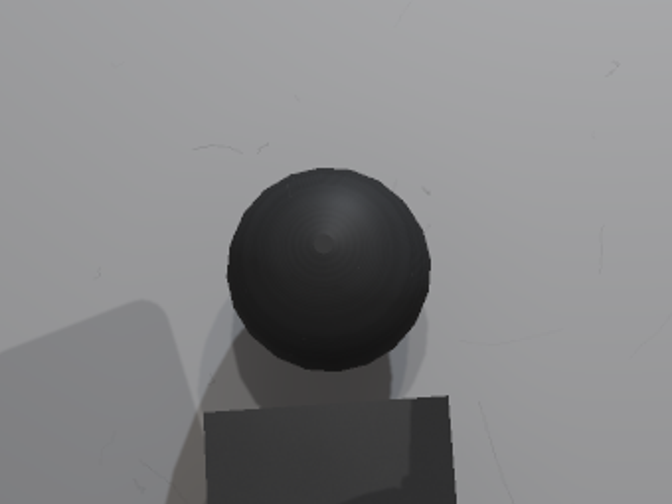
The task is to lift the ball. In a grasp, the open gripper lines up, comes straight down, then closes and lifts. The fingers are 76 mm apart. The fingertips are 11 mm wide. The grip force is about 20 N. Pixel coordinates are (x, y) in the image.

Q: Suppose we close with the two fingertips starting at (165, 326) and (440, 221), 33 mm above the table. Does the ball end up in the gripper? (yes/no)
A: yes
